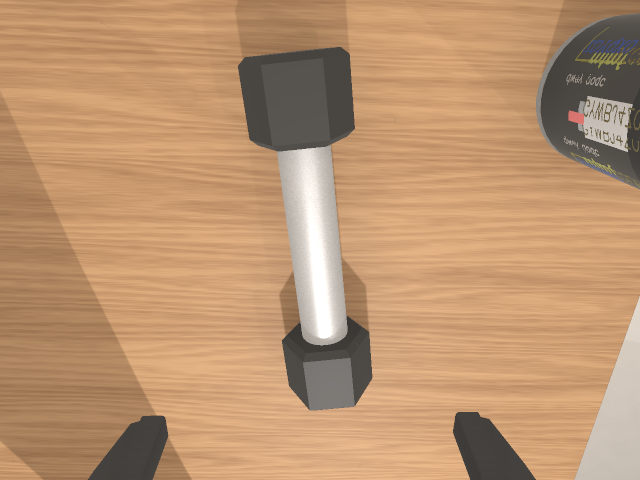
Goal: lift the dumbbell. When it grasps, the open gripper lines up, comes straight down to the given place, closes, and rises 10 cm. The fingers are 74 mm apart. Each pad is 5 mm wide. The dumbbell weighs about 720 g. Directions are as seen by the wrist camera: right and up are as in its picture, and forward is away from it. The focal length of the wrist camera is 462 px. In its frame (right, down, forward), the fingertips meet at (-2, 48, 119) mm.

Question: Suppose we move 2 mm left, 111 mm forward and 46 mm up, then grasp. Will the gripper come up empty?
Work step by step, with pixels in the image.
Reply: Open fingertips: (236, 244) and (384, 243)
Their height above the table: 13 mm
Way in: clear.
The fingers overlap it by 19 mm from their tips.
Width at the pads: 24 mm
Once gripped, the pads press on it about 5° from head-on.
Weight: about 720 g
Center of mass: (314, 244), 3 mm horizontally from the middle of where it's gripped
The pads can hold that.
Answer: No

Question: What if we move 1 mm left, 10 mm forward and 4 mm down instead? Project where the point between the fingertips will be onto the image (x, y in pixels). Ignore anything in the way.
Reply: (307, 425)

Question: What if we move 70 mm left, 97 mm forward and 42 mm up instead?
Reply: (166, 252)

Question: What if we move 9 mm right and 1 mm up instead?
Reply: (347, 420)

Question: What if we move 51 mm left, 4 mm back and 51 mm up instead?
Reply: (107, 226)

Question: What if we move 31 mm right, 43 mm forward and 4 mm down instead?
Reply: (400, 387)

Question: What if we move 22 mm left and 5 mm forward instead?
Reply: (232, 416)
